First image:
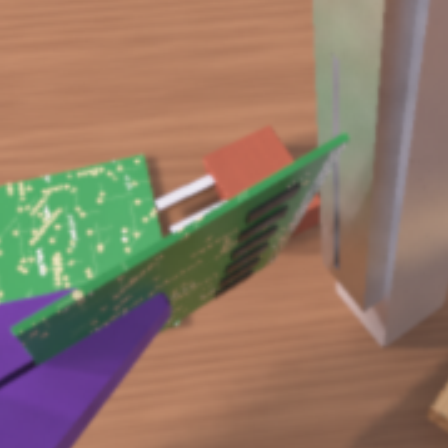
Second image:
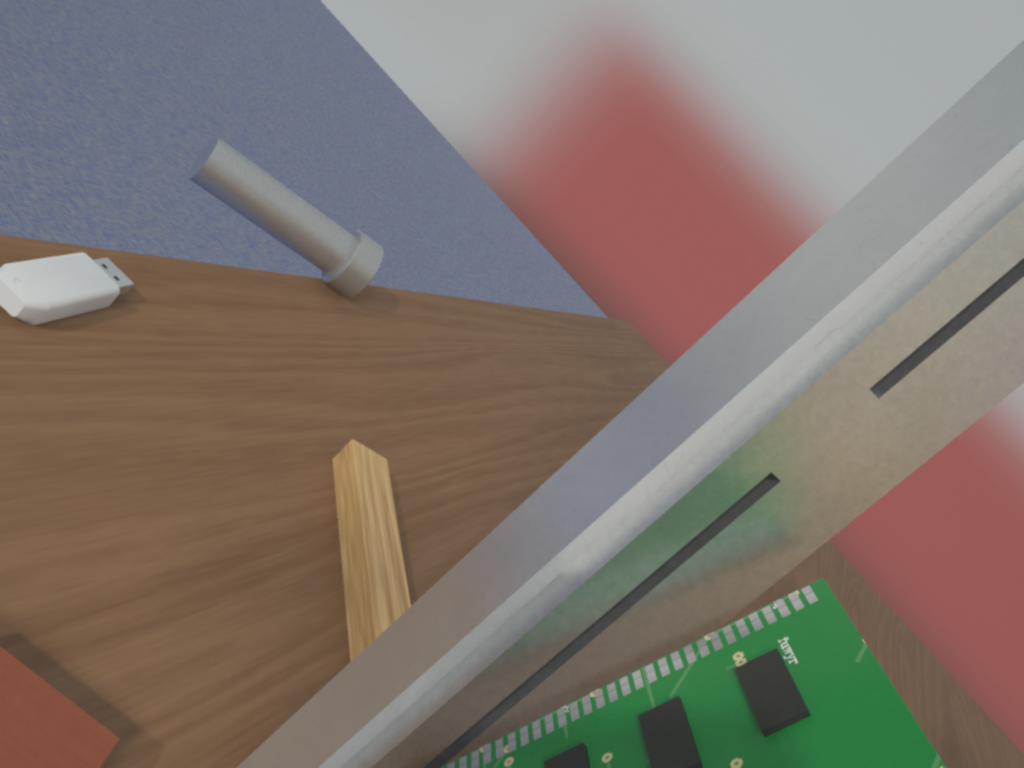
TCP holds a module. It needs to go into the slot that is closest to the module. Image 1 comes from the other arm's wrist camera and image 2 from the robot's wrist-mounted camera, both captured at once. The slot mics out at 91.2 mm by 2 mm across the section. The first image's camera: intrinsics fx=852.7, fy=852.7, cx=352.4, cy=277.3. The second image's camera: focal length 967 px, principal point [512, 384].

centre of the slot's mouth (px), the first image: [336, 183]
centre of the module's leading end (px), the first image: [303, 209]
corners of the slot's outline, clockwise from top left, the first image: [332, 59], [338, 66], [338, 267], [334, 262]
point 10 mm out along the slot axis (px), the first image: [301, 205]
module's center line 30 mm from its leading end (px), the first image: [196, 274]
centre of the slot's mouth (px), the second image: [545, 671]
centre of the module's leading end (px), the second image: [534, 725]
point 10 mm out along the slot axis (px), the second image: [547, 717]
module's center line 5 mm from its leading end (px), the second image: [537, 749]
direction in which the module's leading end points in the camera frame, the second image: [-0.04, -0.35, 0.94]
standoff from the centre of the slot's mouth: 9.5 mm
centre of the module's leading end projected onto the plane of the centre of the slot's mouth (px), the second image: [533, 680]
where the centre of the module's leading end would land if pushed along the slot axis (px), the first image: [335, 188]
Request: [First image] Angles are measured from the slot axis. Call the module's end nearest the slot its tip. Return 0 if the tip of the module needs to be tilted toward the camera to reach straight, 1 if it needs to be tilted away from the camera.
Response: 0
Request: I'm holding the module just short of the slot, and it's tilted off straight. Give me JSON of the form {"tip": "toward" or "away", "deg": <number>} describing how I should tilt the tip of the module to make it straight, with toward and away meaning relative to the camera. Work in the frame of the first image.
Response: {"tip": "toward", "deg": 3}
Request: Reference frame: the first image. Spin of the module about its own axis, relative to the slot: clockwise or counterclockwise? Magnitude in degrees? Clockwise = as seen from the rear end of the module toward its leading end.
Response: clockwise, 17°
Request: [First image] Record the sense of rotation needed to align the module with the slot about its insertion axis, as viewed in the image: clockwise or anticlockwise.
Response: anticlockwise
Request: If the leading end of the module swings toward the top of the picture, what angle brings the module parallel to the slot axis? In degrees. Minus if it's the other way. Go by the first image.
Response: 1
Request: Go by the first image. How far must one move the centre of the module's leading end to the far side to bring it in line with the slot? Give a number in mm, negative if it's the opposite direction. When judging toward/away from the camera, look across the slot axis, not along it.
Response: -2.3
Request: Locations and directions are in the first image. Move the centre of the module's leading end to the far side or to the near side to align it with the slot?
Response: near side
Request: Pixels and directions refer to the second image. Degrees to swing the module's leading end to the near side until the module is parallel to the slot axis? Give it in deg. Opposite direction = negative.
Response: 2
